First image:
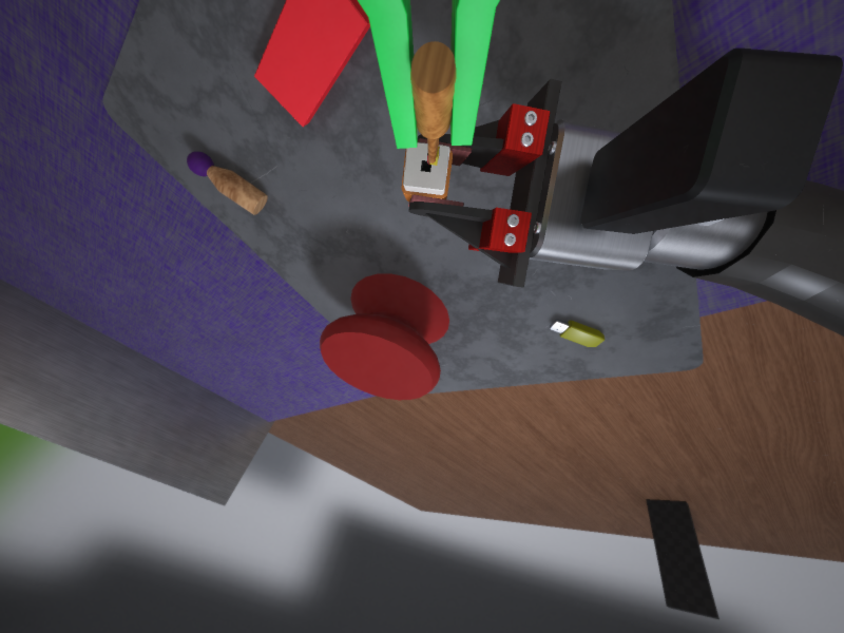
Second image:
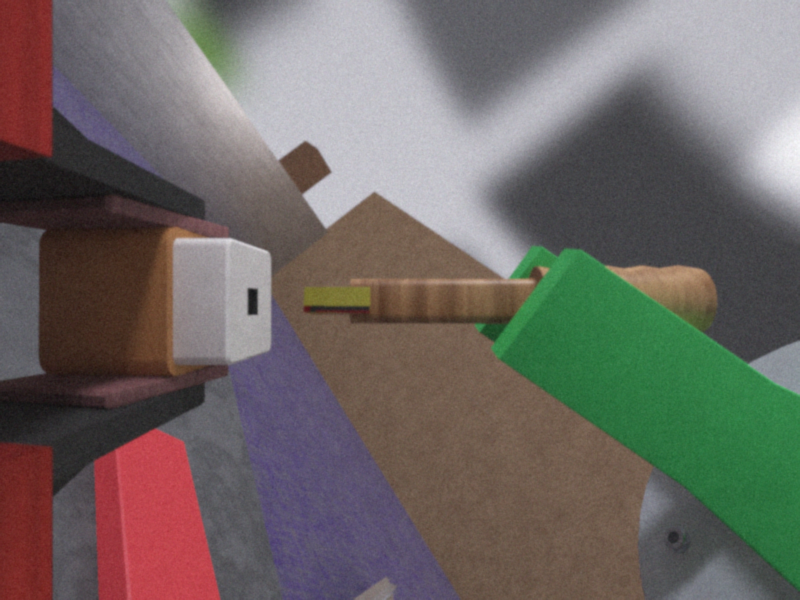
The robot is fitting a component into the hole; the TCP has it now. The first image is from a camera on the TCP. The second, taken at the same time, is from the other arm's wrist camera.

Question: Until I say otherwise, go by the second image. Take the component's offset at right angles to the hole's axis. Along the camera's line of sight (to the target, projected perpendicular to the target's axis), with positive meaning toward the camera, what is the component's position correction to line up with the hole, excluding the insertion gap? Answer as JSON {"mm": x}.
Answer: {"mm": -3}

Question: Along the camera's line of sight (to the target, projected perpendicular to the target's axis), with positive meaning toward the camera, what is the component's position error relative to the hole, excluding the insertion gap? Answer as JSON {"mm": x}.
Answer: {"mm": 3}
